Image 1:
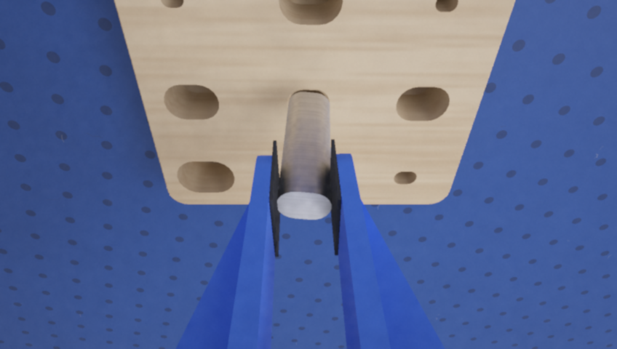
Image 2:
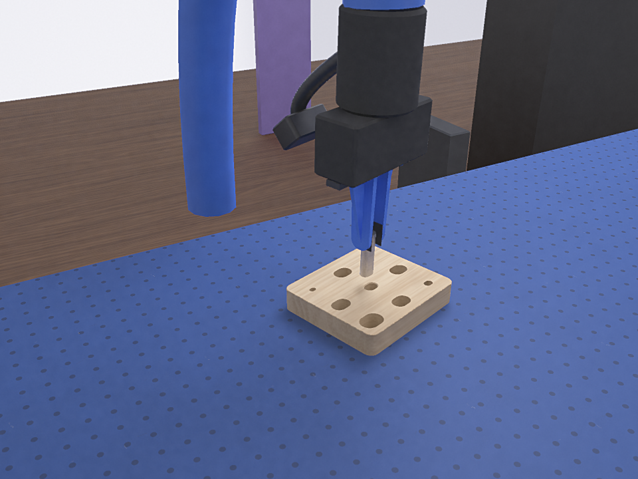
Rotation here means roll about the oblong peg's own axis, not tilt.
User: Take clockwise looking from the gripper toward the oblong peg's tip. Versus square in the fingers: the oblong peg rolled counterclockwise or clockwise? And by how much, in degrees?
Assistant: Clockwise, 6°
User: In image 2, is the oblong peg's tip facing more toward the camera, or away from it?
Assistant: Away
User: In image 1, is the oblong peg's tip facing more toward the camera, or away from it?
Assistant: Away
